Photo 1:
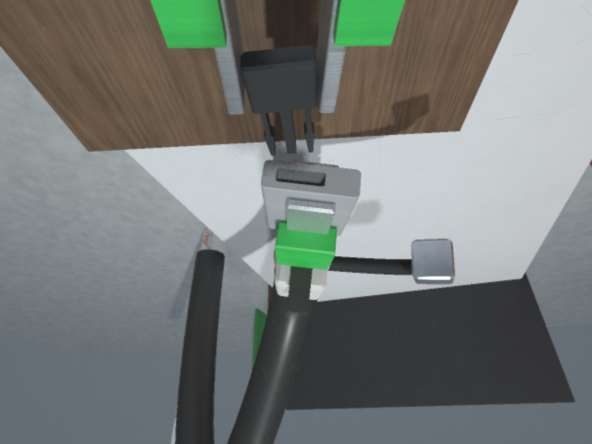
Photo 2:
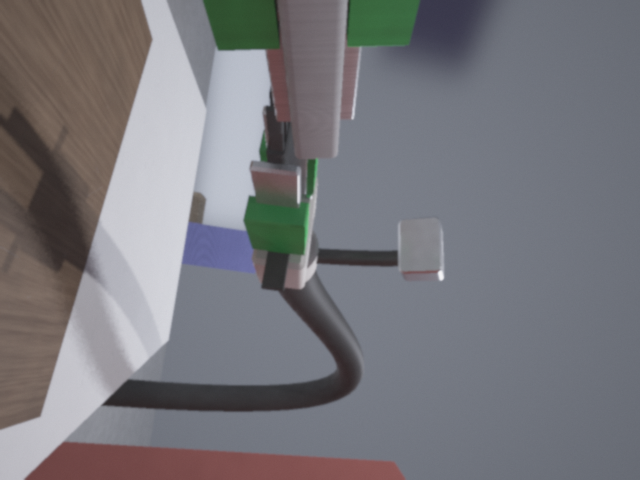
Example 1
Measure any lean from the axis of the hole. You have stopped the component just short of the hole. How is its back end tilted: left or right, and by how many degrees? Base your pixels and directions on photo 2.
Left, 4.0°

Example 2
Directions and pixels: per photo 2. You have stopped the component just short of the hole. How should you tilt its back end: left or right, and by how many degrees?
Right, 4.0°

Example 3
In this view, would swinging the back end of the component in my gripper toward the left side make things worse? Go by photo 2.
Yes

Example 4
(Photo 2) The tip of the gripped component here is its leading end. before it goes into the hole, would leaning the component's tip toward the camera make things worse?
yes

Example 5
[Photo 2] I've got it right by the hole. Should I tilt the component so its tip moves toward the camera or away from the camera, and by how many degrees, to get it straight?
Tip away from the camera, 6.8°

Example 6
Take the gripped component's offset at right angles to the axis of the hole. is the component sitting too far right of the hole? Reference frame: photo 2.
no

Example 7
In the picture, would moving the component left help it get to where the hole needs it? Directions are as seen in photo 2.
No

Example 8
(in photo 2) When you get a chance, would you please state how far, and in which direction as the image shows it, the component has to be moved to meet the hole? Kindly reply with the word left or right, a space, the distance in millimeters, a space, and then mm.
right 13.4 mm

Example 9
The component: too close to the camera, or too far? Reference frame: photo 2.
Too far

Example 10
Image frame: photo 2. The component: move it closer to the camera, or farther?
Closer
